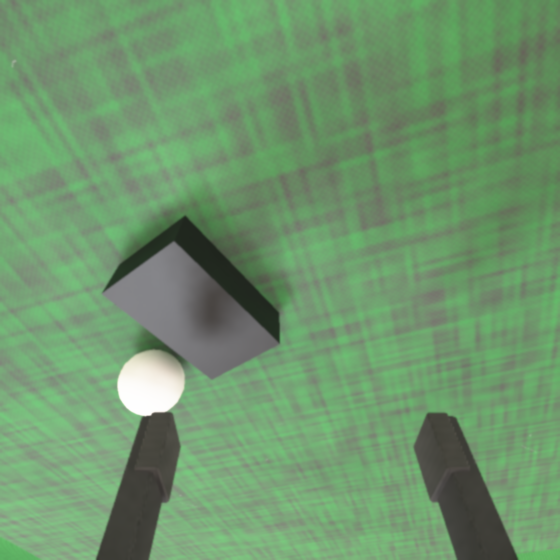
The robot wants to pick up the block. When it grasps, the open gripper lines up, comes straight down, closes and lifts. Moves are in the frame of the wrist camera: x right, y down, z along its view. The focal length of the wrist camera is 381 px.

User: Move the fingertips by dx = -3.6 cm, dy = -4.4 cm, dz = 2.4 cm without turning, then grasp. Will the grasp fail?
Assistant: No
